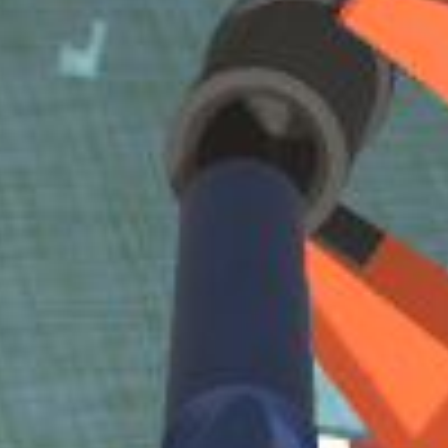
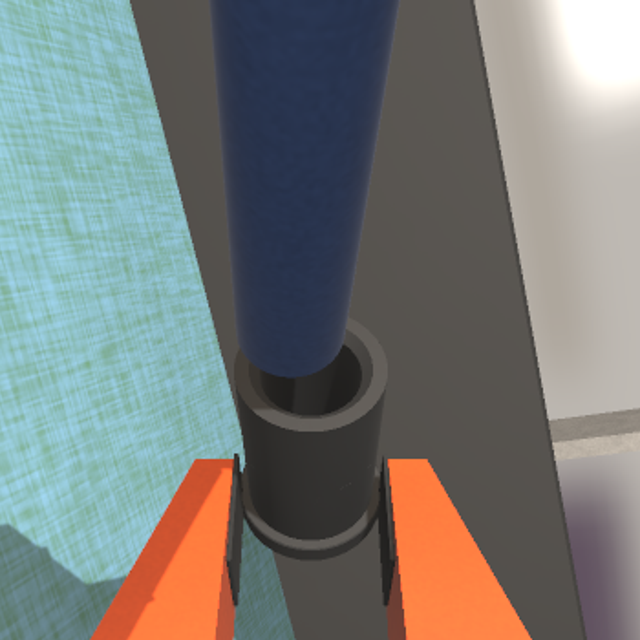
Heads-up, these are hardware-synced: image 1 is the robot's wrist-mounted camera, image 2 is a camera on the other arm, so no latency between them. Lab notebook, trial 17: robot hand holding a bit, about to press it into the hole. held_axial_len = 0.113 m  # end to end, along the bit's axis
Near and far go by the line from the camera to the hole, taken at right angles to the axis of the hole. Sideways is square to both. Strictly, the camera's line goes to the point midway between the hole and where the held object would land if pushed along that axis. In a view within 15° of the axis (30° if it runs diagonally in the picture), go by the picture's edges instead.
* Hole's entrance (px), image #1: (254, 160)
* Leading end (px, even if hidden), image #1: (241, 212)
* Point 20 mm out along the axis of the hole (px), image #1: (219, 227)
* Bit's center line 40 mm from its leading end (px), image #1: (240, 400)
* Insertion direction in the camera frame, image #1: [0.20, -0.49, 0.85]
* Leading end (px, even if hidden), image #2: (290, 334)
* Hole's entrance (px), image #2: (310, 367)
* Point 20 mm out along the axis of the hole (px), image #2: (310, 246)
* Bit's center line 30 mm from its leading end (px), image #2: (298, 138)
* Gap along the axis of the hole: 8.0 mm
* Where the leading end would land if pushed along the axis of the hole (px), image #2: (291, 377)
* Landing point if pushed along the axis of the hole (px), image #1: (255, 186)
